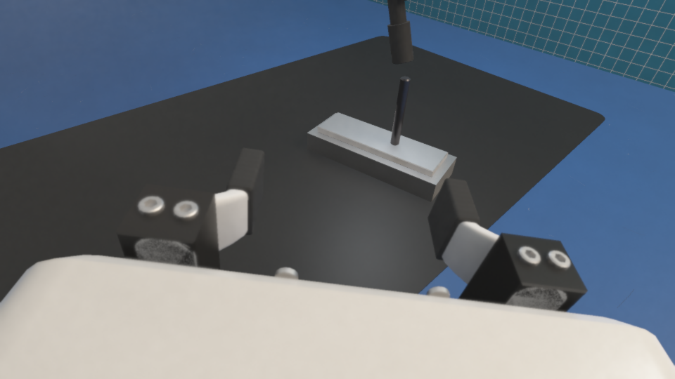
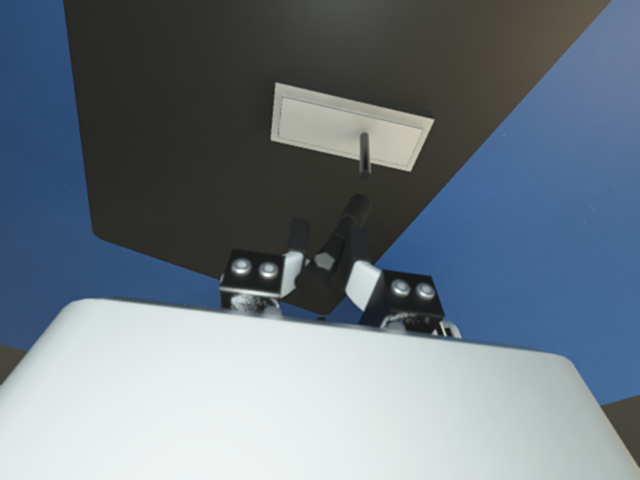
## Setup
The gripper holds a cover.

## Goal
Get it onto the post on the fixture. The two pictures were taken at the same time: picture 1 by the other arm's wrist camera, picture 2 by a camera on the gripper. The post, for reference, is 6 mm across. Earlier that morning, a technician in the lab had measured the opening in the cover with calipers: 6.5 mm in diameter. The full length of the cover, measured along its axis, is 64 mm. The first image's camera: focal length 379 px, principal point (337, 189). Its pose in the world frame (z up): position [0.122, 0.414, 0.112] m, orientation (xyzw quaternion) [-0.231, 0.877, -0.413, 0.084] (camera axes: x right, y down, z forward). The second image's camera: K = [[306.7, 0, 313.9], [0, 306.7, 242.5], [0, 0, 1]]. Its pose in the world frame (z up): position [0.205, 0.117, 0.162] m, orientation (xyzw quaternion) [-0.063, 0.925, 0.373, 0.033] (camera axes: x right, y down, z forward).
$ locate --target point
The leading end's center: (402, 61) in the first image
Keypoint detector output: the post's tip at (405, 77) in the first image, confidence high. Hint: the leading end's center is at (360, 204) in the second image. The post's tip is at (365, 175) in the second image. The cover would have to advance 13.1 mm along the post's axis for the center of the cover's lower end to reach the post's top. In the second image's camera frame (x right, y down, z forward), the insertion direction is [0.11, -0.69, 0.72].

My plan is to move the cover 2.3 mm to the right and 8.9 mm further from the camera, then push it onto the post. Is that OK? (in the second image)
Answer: Not yet. That move goes the wrong way. Tilt the cover's tail end 16.5° to the right and 6.9° further from the camera, pivoting on its leading end. Move the cover 2.3 mm to the right and 8.9 mm nearer to the camera. Then slide it straight on.
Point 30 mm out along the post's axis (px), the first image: (414, 25)
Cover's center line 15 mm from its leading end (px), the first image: (399, 33)
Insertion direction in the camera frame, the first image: [-0.04, 0.76, 0.65]
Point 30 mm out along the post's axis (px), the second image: (365, 210)
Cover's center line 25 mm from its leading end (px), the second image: (345, 230)
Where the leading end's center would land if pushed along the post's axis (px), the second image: (360, 189)
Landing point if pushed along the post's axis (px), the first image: (399, 83)
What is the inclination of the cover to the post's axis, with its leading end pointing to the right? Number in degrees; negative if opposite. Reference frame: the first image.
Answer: 15.8
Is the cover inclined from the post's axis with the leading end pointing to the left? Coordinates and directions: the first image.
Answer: No
